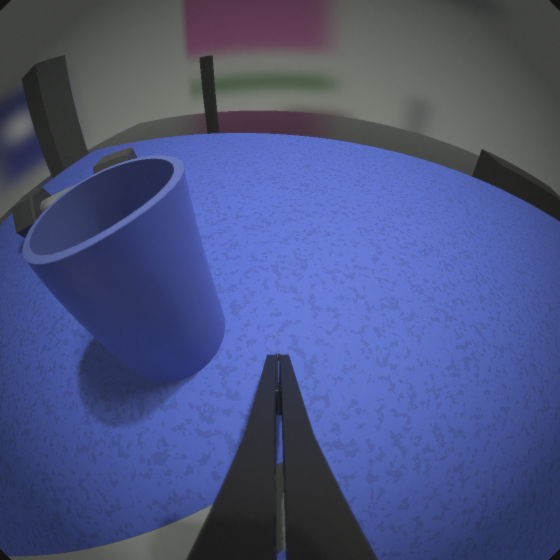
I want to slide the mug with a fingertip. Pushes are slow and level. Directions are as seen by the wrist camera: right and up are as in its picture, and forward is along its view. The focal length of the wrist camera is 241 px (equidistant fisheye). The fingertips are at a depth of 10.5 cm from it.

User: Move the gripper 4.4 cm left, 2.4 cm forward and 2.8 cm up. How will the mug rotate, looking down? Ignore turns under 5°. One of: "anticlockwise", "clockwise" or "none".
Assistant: anticlockwise
